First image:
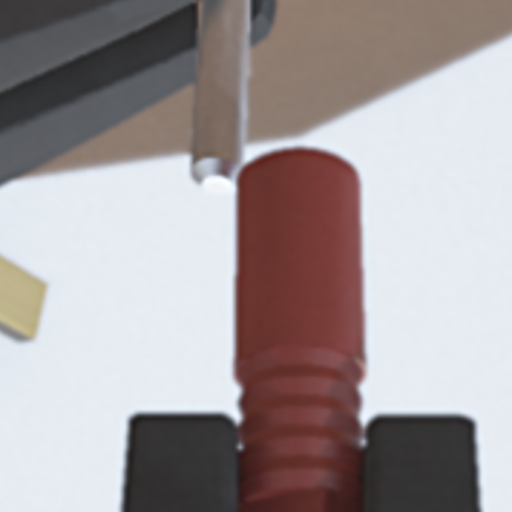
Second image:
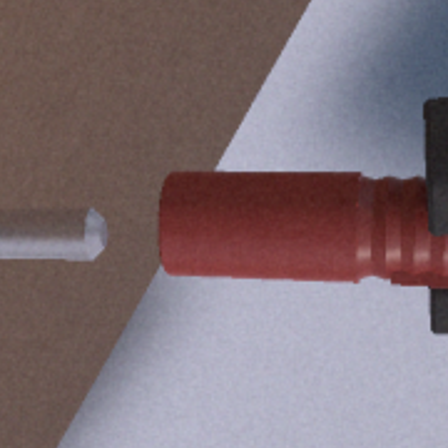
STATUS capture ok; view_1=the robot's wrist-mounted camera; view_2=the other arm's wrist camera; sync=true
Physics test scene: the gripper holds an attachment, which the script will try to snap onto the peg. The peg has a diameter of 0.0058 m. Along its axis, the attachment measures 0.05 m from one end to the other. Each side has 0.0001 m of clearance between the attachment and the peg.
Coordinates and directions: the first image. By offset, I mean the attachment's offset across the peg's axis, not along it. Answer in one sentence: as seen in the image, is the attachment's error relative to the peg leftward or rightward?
Its error is rightward.

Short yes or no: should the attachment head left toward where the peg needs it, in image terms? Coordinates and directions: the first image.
Yes

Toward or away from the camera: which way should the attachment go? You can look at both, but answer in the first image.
Away from the camera

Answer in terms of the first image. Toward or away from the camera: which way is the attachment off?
Toward the camera
